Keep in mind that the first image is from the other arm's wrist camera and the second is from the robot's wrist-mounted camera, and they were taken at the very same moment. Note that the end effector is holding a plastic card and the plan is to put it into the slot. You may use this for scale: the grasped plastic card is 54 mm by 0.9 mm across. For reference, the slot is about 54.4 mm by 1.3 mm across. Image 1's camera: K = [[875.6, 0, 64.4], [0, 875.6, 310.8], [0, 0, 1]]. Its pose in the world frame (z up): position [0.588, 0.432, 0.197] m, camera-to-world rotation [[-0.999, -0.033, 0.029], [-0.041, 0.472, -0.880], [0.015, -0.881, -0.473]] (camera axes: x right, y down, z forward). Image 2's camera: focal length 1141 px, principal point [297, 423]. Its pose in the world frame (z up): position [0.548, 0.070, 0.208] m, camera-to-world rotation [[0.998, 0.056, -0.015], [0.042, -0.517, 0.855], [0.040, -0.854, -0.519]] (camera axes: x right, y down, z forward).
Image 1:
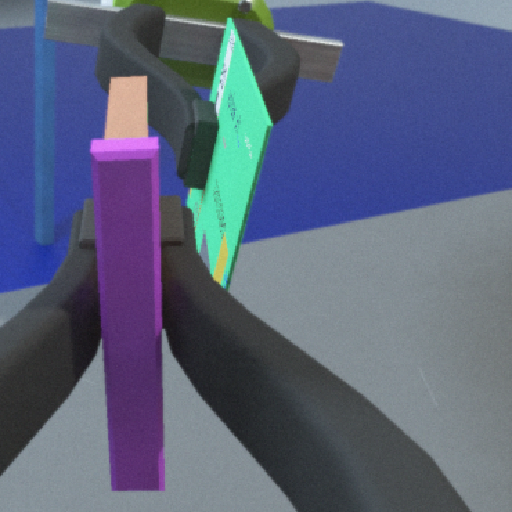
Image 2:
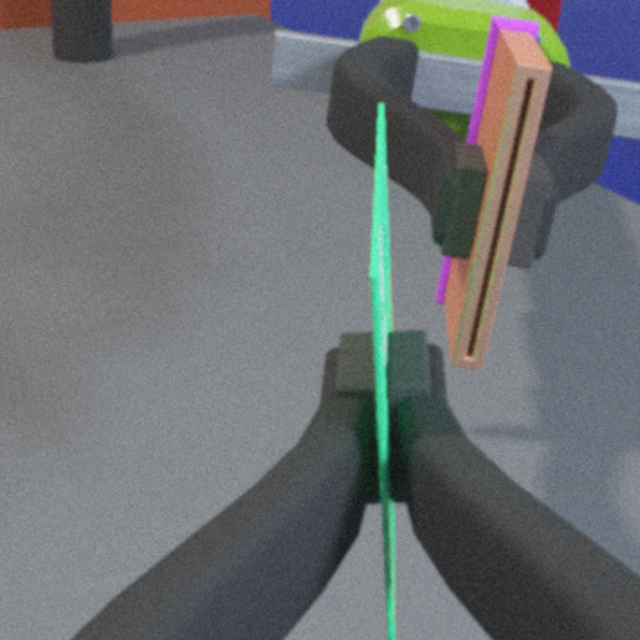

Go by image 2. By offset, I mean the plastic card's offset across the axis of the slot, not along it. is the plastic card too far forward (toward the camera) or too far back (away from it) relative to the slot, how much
too far back, 0.9 mm
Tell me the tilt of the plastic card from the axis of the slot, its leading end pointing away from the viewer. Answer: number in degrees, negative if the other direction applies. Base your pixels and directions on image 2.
0.0
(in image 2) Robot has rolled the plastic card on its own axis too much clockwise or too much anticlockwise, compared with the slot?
anticlockwise
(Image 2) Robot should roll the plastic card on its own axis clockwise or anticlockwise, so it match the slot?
clockwise
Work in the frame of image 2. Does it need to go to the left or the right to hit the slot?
right
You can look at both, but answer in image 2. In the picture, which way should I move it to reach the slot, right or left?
right
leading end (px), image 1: [235, 255]
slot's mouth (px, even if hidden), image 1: [134, 227]
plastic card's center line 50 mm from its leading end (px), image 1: [217, 162]
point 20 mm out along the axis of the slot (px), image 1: [134, 187]
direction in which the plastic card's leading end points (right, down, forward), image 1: [-0.08, 0.51, -0.85]
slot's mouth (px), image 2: [498, 227]
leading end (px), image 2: [387, 247]
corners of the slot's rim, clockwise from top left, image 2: [526, 85], [533, 86], [473, 354], [466, 353]
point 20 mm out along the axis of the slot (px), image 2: [507, 265]
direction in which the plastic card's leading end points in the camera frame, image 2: [0.07, -0.47, 0.88]
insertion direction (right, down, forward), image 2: [0.07, -0.47, 0.88]
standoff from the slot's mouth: 0.2 mm
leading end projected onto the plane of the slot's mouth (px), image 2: [387, 247]
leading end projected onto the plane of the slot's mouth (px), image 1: [235, 255]
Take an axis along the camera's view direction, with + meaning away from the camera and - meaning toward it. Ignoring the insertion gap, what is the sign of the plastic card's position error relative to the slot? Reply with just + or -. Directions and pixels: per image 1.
+
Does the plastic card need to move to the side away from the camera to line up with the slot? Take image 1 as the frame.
No
